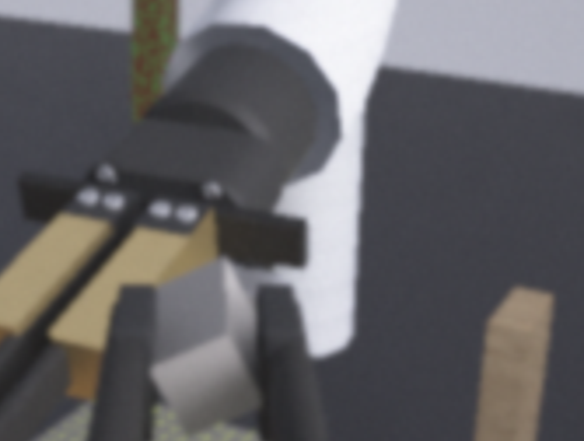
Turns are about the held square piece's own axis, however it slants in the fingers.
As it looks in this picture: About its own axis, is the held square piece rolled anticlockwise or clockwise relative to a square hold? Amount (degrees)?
26° anticlockwise
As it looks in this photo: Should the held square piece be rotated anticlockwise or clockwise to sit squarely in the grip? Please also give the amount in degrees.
26° clockwise
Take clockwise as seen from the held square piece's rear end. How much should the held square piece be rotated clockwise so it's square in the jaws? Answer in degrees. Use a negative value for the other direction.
26
